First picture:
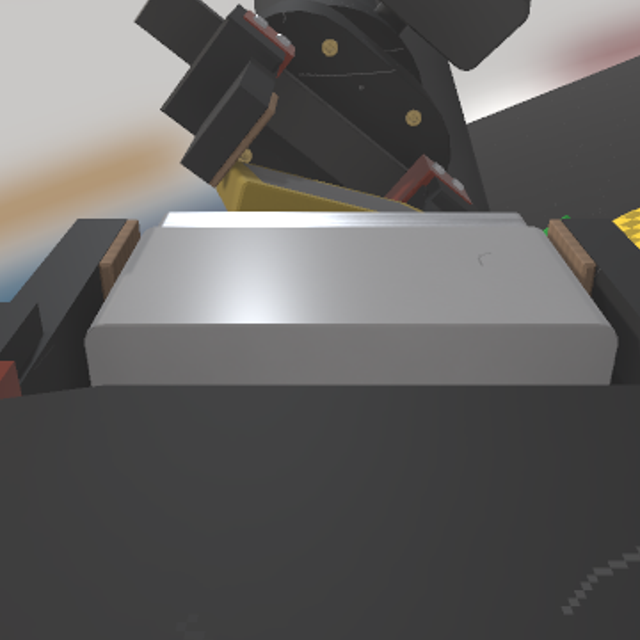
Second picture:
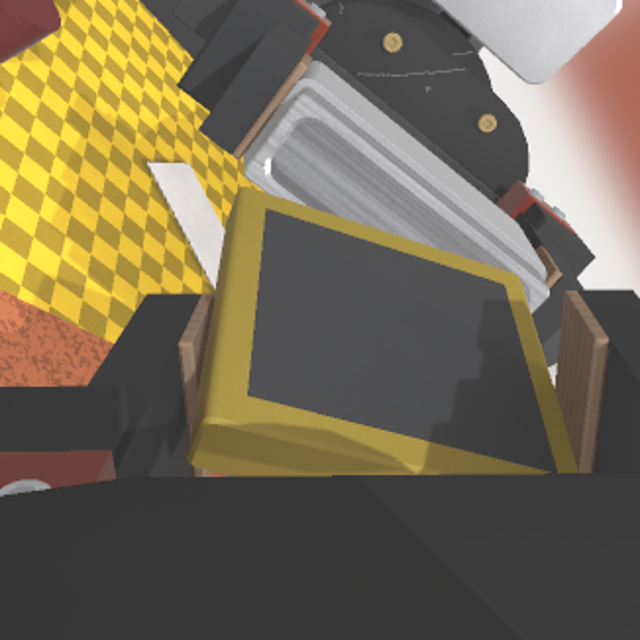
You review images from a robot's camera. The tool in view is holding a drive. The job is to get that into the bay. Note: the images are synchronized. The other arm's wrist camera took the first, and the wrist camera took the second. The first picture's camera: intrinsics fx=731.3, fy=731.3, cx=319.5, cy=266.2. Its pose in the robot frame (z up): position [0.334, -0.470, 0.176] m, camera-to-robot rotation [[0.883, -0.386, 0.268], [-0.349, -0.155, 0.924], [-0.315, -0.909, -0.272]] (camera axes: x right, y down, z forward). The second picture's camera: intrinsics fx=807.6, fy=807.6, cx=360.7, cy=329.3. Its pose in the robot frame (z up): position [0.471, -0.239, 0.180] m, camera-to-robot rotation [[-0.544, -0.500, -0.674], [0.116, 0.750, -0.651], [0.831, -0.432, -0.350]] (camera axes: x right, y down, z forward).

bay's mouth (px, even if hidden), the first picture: (341, 261)
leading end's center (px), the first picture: (365, 234)
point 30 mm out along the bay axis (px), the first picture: (337, 202)
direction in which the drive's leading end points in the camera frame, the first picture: [0.20, 0.23, -0.95]
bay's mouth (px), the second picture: (402, 235)
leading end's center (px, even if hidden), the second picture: (377, 251)
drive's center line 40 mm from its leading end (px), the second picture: (393, 424)
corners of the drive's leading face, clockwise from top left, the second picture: (242, 186), (518, 276), (496, 309), (228, 226)
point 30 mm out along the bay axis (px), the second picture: (411, 293)
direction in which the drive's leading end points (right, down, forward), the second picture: [-0.04, -0.65, 0.76]
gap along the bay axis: 15.8 mm
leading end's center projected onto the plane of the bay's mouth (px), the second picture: (376, 224)
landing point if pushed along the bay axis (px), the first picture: (370, 269)

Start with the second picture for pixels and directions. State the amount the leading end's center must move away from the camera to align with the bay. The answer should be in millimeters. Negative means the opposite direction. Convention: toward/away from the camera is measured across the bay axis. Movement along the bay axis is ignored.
2.7

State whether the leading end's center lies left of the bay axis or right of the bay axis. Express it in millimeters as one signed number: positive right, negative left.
-4.7

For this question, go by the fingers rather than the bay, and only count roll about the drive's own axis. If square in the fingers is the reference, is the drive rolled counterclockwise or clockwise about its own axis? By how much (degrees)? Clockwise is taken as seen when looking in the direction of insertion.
clockwise, 23 degrees

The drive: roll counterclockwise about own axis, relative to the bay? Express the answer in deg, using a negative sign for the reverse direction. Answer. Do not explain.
17

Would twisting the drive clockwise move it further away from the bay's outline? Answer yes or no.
No

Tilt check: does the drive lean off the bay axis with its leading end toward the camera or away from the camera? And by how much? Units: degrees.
toward, 16 degrees
